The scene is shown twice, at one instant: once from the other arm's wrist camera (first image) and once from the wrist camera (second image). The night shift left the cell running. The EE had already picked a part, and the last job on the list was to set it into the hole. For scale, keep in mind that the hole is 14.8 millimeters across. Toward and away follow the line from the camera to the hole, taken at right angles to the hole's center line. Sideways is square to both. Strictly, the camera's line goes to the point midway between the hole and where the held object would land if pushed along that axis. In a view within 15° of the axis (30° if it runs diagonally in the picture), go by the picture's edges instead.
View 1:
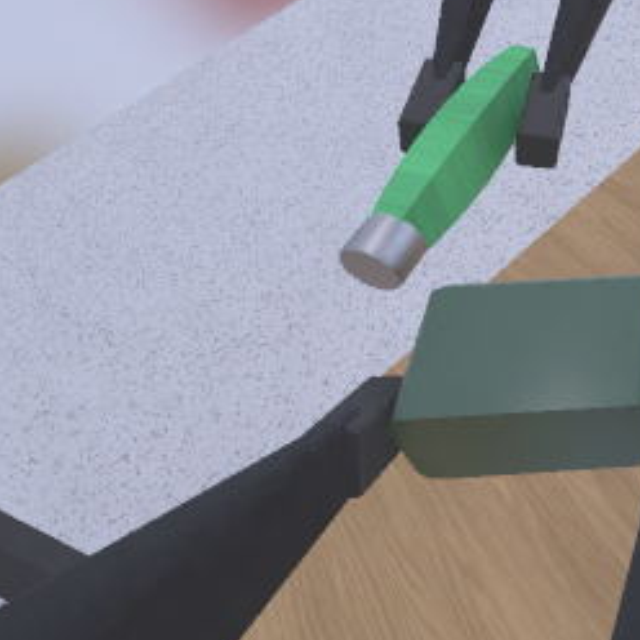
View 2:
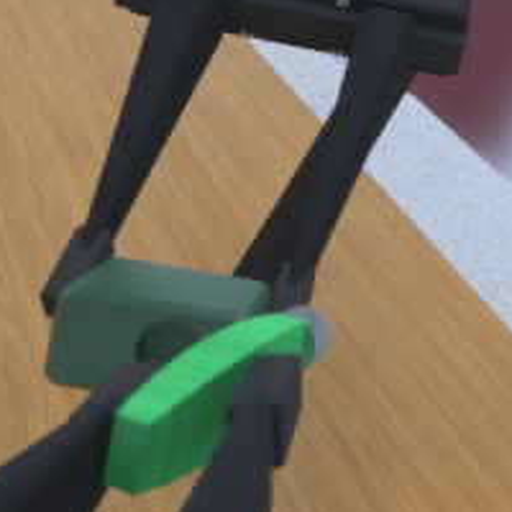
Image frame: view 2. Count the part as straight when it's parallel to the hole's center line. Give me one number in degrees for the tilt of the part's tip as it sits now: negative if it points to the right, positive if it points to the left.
-16.7°

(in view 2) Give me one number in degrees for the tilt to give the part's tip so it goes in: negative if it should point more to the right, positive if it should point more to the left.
+16.7°

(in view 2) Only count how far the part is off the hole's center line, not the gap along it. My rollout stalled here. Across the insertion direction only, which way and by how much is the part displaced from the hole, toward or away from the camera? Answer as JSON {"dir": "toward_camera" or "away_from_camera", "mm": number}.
{"dir": "toward_camera", "mm": 20}

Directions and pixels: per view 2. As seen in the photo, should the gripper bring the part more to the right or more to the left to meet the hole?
It should bring it more to the left.
